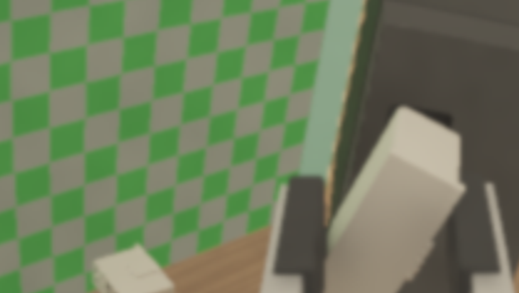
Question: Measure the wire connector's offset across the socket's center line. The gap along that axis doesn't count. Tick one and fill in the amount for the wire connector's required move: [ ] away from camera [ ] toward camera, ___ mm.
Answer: Away from camera, 7.4 mm

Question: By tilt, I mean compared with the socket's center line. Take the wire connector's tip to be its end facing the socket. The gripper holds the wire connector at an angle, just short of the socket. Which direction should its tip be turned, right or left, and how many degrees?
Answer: Left, 5 degrees

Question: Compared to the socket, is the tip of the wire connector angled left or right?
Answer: Right.

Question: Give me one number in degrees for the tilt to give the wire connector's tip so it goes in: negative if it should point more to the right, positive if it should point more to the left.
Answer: +5°

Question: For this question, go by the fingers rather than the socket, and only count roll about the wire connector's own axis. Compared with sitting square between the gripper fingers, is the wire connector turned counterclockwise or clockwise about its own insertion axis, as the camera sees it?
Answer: Clockwise

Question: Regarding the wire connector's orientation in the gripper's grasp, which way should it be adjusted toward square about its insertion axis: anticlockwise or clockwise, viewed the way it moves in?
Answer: Anticlockwise

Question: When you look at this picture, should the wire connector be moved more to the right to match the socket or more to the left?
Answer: right

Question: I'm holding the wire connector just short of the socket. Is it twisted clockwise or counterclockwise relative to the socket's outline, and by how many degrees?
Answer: Clockwise, 16 degrees.

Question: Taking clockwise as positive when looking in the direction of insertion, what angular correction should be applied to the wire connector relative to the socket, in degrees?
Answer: -16°

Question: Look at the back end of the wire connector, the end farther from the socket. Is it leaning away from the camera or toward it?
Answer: Toward it

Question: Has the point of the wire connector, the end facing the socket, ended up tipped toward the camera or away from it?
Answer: Away from it
